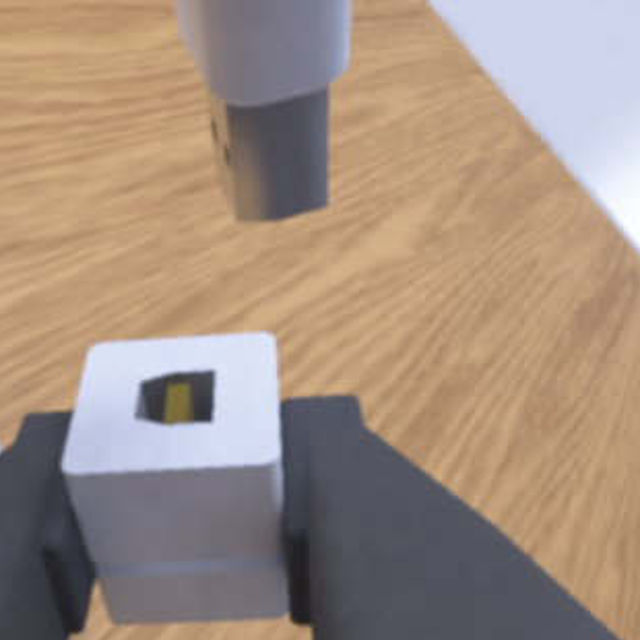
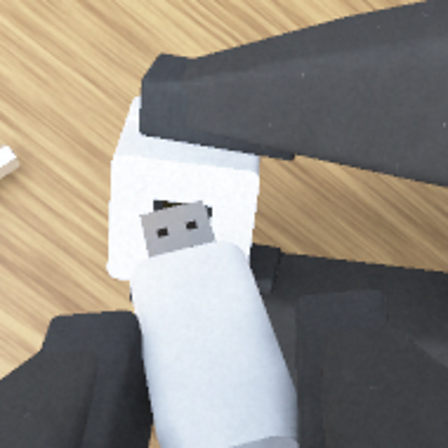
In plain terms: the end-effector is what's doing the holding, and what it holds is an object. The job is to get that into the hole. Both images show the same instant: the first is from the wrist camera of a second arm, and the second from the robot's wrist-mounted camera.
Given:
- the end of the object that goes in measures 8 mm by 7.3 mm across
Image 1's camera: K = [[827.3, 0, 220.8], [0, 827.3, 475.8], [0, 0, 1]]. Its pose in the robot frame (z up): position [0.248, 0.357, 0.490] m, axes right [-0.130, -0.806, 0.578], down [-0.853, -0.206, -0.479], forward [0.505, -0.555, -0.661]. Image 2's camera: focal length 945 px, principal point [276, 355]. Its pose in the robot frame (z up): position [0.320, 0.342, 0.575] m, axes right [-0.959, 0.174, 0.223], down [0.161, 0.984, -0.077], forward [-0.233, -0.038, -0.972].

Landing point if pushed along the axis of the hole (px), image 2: [189, 161]
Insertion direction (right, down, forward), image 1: [0.09, 0.72, 0.68]
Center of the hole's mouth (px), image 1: [175, 397]
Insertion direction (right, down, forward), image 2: [0.00, -0.58, 0.81]
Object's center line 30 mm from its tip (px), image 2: [217, 378]
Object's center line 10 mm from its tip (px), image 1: [262, 78]
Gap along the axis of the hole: 21.1 mm
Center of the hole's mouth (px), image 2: [181, 226]
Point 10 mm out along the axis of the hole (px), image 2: [175, 260]
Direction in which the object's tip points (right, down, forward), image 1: [0.10, 0.56, 0.83]
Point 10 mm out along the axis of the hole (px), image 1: [161, 313]
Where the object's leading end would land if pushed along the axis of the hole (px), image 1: [280, 393]
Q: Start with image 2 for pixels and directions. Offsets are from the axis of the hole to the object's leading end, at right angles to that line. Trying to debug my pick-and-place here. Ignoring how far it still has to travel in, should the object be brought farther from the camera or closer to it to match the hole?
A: Farther
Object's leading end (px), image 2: [177, 231]
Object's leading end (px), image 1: [269, 192]
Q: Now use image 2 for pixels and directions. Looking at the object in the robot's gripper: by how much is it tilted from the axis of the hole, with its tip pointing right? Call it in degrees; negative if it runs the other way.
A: -13
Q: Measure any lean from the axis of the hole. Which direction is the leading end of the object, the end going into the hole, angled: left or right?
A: left
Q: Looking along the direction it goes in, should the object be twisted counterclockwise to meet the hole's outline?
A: No.
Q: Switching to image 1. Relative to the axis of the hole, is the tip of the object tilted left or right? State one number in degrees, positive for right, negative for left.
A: 1
